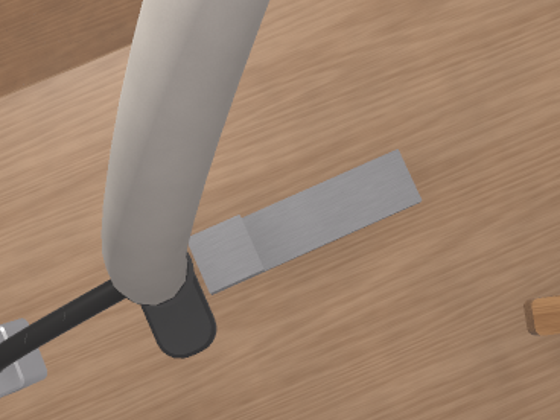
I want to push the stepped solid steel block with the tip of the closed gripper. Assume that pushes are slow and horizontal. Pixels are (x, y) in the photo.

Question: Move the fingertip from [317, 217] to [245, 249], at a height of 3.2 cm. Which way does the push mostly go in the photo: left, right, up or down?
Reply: left

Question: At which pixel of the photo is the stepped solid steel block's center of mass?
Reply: [277, 233]

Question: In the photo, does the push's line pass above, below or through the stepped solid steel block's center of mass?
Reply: Through it

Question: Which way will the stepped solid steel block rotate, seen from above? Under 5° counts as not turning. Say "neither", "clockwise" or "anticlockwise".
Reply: neither
